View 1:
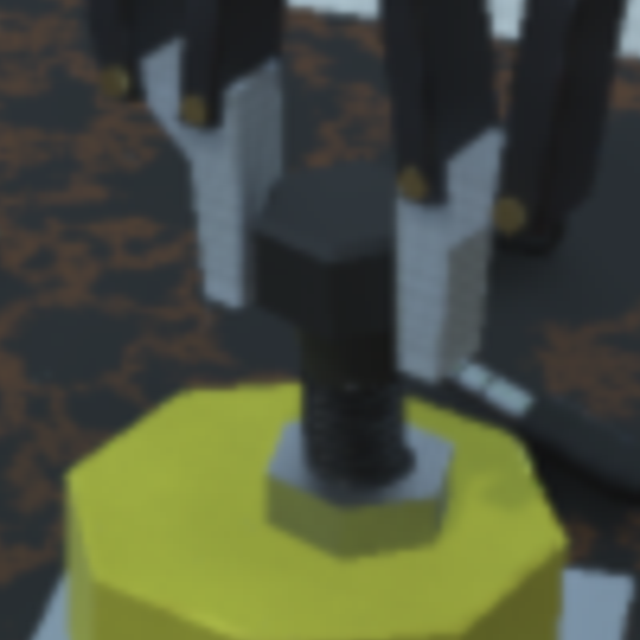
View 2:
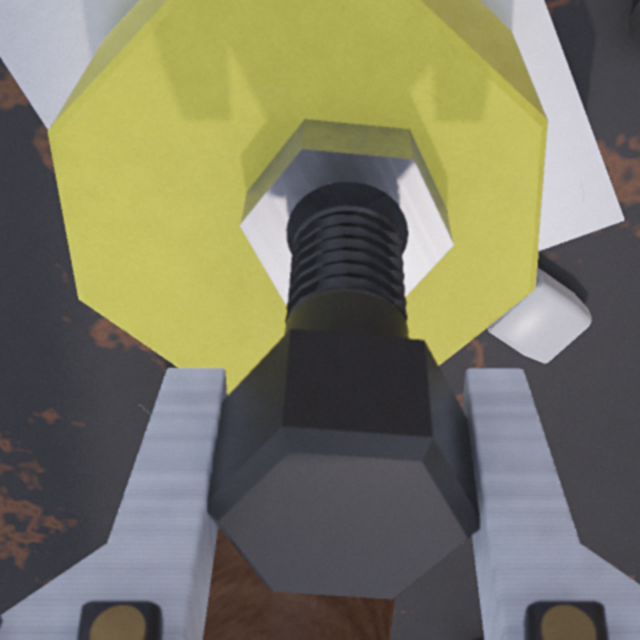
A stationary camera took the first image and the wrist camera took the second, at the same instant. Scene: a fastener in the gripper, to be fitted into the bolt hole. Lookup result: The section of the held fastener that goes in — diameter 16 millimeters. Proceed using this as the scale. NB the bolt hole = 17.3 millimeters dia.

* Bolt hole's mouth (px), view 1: [360, 458]
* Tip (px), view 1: [354, 458]
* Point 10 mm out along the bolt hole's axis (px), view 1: [362, 401]
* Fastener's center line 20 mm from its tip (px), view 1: [351, 348]
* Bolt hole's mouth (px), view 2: [347, 235]
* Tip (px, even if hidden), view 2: [347, 247]
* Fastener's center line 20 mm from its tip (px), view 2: [346, 349]
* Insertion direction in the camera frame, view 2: [-0.01, -0.45, 0.89]
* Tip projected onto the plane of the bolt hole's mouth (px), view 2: [347, 244]
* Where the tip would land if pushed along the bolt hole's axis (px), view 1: [354, 462]
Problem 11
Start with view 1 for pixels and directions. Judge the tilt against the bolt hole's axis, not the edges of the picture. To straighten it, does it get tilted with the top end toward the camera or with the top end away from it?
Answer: Top away
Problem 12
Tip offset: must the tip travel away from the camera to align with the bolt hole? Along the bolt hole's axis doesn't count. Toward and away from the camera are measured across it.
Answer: Yes
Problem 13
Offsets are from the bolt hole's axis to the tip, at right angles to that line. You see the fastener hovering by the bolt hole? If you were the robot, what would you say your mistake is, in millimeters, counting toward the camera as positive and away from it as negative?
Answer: +1.3 mm
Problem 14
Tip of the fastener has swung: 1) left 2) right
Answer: 2
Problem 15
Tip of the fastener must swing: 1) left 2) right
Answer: 1
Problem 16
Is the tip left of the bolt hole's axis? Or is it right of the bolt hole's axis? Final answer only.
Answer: Left
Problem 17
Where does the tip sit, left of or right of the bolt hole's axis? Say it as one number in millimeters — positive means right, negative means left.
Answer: -0.8
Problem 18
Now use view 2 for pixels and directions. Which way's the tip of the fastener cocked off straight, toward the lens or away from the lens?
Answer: Toward
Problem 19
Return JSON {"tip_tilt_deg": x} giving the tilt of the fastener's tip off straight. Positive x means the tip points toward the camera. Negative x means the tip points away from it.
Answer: {"tip_tilt_deg": 4.3}
